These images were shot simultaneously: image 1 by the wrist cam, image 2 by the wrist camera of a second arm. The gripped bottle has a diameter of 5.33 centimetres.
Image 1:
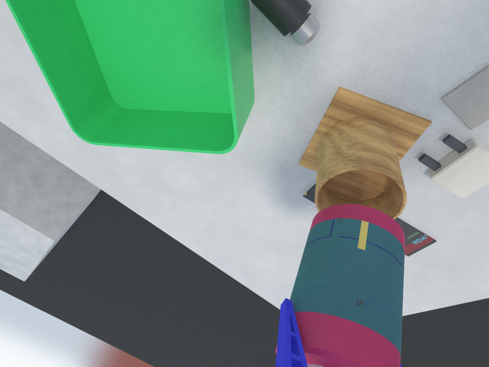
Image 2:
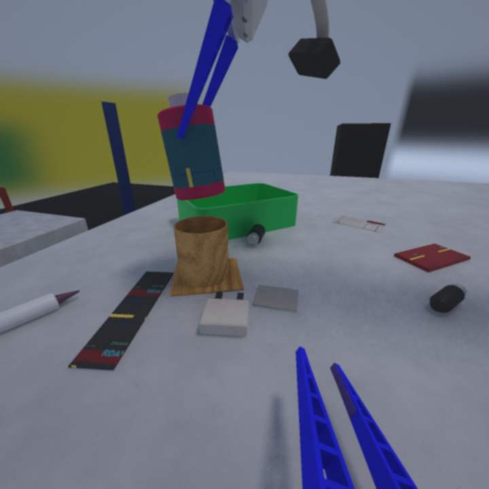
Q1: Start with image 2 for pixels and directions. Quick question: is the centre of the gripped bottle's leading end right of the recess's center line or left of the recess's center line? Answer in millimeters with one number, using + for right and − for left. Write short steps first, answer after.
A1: Leading end at (201, 195), recess at (201, 224)
Gap along the axis ≈ 31.0 mm
Pushed straight in, it lands at (203, 222)
Its miss has a component of 2.5 px right
Scale that way ≈ 0.9 px/mm
Offset = 2.5 / 0.9 = 2.8 mm
So: 2.8

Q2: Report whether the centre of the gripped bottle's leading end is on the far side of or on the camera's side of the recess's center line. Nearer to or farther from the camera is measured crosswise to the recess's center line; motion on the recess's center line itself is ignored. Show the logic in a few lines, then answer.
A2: Image 2: leading end at (201, 195), recess at (201, 224)
Image 1: leading end at (356, 231), recess at (358, 201)
Let g be the gap along the axis, d the offset away from image 2's camera, and s the offset to the right in image 2
s ≈ 2.8 mm
In image 2 it looks 30.7 mm out along the axis: 0.94 g + 0.34 d = 30.7
In image 1 it looks -2.6 mm across the axis (right is positive): -0.87 d + 0.5 s = -2.6
Solving: g = 31.0 mm, d = 4.6 mm
So: Far side

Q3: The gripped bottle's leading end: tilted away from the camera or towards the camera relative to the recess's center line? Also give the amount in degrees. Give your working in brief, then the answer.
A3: If it were straight, the gripped bottle would be seen about 77° from end-on
It's seen about 83° from end-on
Its back end leans 83 - 77 = 6° away from the camera, so its leading end points towards the camera
So: Towards, 6°

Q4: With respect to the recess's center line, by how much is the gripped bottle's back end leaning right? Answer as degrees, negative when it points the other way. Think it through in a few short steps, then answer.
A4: Leading end at (201, 195)
50 mm back along its center line: (191, 146)
If it were straight, that would be at (197, 145)
The difference has a component of 6.2 px left
At about 1.01 px/mm, that's 6.2 / 1.01 = 6.1 mm
Its back end leans asin(6.1 / 50) = 7° that way, so its leading end points right
So: -7
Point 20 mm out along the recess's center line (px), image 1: (360, 223)
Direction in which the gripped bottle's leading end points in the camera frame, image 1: [0.36, -0.69, 0.63]
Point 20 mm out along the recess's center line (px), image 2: (199, 206)
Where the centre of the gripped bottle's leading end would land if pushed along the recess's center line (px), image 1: (354, 196)

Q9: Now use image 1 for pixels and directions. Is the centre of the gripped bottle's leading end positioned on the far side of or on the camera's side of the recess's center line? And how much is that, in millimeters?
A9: Camera's side, 4.7 mm

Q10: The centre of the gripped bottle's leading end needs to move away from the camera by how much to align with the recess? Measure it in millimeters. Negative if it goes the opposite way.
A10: 4.7
